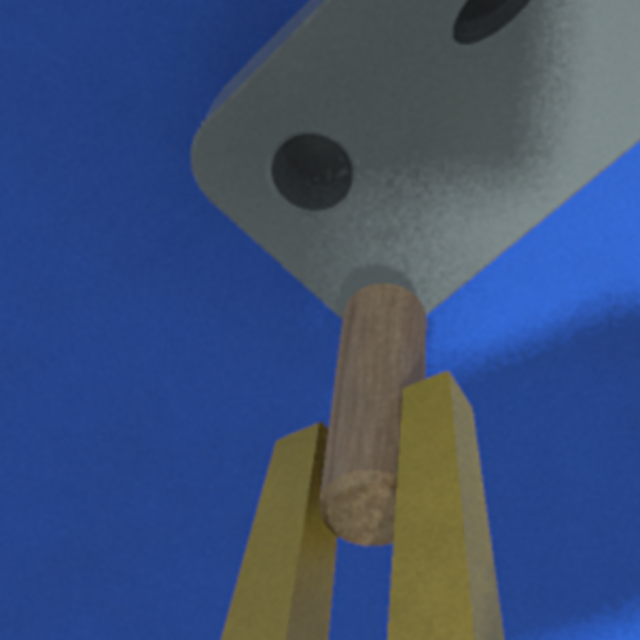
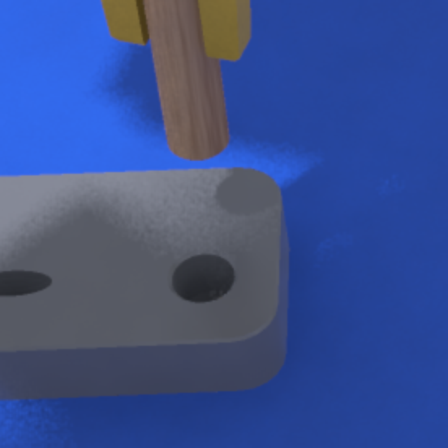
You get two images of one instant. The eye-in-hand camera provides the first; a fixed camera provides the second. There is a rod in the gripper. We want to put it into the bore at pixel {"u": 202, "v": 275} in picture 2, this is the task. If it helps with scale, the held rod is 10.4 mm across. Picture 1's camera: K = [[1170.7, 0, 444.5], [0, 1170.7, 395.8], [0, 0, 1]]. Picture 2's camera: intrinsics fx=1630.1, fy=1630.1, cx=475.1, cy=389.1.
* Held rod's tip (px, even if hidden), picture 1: [385, 314]
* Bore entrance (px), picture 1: [311, 174]
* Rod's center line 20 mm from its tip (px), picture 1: [377, 413]
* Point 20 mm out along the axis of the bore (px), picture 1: [291, 241]
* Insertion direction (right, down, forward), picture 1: [0.02, -0.55, 0.84]
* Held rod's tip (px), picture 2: [199, 143]
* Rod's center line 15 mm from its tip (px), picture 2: [188, 73]
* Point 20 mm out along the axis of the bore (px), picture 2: [184, 195]
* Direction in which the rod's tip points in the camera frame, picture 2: [-0.02, 0.64, 0.77]
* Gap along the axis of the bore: 15.5 mm
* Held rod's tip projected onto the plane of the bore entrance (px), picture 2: [211, 206]
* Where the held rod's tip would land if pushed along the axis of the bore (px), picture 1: [392, 259]
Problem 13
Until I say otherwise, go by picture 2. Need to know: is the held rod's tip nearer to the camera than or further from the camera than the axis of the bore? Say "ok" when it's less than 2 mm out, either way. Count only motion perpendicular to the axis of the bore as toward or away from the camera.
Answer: Further
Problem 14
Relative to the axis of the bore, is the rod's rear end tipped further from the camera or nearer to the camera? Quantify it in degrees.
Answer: Further, 3°
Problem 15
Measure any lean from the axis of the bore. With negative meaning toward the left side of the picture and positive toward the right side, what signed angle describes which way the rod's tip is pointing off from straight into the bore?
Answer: -2°
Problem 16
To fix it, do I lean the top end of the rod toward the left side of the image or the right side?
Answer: Left side
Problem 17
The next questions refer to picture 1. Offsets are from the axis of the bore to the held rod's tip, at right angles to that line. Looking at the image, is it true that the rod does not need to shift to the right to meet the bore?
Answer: Yes
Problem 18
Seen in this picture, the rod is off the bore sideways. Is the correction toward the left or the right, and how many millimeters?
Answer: Toward the left, 12.9 mm
